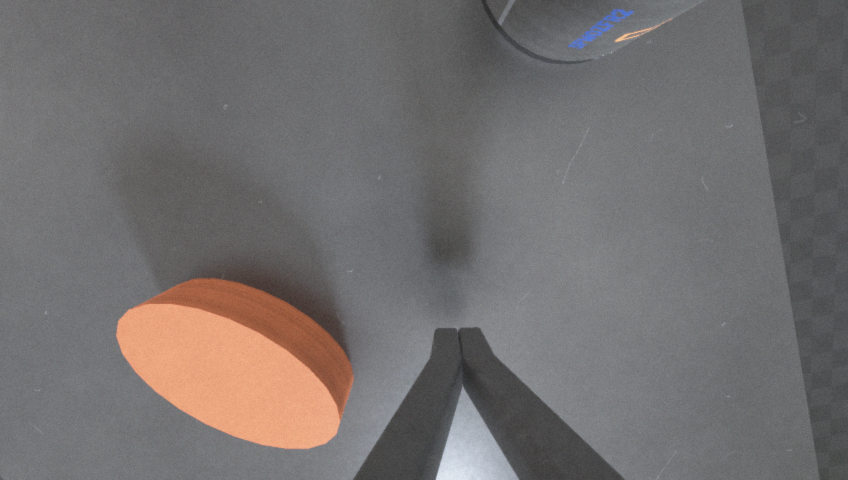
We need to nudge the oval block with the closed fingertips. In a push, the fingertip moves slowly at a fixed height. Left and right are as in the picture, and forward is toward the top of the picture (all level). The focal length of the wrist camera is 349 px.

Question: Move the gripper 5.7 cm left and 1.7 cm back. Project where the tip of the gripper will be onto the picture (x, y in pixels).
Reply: (308, 384)

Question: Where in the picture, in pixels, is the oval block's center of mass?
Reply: (249, 359)

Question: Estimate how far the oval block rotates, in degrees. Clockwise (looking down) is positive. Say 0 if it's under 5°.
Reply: 16
